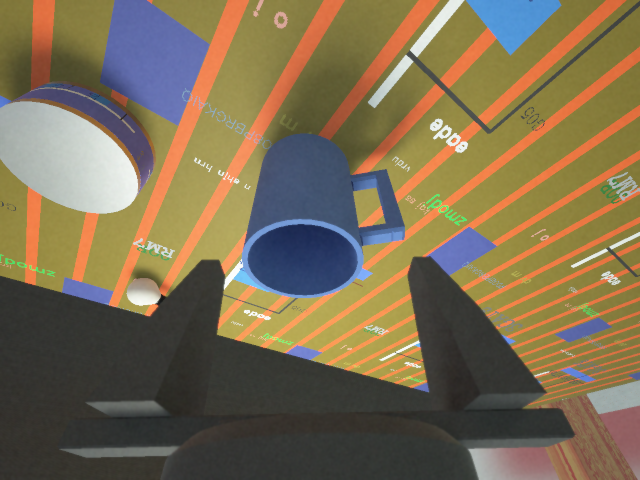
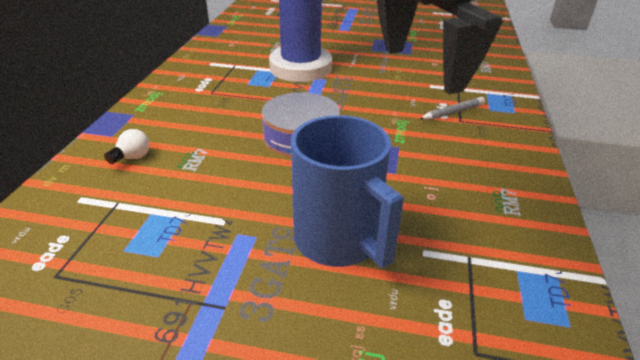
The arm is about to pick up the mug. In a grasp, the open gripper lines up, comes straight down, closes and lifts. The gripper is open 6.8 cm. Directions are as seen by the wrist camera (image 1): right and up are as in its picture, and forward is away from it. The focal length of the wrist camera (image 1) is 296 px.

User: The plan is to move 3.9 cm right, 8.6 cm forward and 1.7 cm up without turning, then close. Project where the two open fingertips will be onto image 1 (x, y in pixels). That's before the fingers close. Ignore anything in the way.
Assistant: [326, 229] and [430, 228]

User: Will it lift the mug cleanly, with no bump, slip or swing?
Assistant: Yes.
